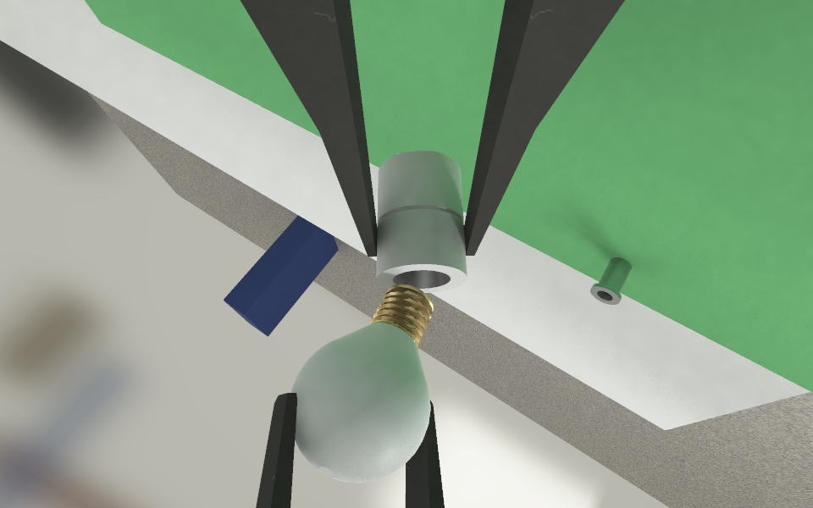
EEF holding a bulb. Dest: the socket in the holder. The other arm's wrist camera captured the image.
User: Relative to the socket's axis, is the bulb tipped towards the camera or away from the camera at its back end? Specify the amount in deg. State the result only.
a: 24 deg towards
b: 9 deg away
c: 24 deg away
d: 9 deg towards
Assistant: a

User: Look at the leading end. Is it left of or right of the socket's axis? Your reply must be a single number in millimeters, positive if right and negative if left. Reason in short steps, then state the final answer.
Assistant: Leading end at x=410, y=300, socket at x=421, y=279
Gap along the axis ≈ 5.2 mm
Pushed straight in, it lands at x=410, y=285
Its miss has a component of 11.4 px left
Scale that way ≈ 3.07 px/mm
Offset = 11.4 / 3.07 = 3.7 mm
So: -3.7

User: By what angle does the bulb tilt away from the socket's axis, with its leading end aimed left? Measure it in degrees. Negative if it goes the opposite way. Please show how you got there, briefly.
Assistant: Leading end at x=410, y=300
50 mm back along its center line: x=342, y=442
If it were straight, that would be at x=412, y=469
The difference has a component of 64.3 px left
At about 3.68 px/mm, that's 64.3 / 3.68 = 17.5 mm
Its back end leans asin(17.5 / 50) = 20° that way, so its leading end points right
So: -20

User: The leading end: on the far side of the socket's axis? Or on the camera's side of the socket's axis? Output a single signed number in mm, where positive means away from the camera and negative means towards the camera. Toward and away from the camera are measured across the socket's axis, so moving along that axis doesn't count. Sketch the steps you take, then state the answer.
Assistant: Leading end at x=410, y=300, socket at x=421, y=279
Gap along the axis ≈ 5.2 mm
Pushed straight in, it lands at x=410, y=285
Its miss has a component of 5.6 px away from the camera
Scale that way ≈ 0.95 px/mm
Offset = 5.6 / 0.95 = 5.9 mm
So: 5.9
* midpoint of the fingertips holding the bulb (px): x=357, y=396
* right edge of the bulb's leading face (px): x=432, y=306
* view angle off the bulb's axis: 53 deg
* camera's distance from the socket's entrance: 14.6 cm
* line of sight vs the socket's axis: 72 deg
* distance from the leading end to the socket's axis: 6.9 mm
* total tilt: 31 deg
